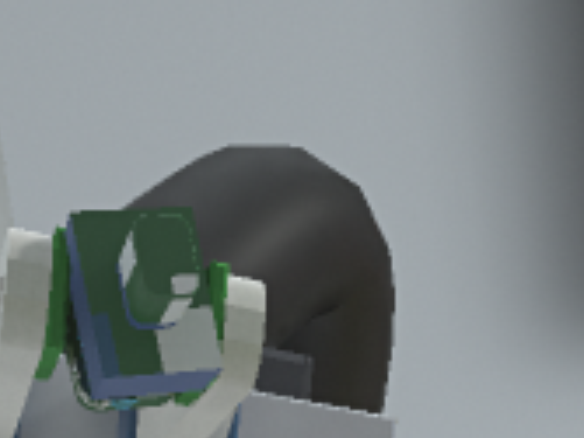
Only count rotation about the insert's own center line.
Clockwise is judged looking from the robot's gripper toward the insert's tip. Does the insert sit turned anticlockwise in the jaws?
no
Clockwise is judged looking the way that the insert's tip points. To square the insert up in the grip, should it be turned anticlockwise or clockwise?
anticlockwise
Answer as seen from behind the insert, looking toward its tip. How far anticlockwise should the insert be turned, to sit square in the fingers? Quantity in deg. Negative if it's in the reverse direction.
16
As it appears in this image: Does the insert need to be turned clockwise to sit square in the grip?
yes
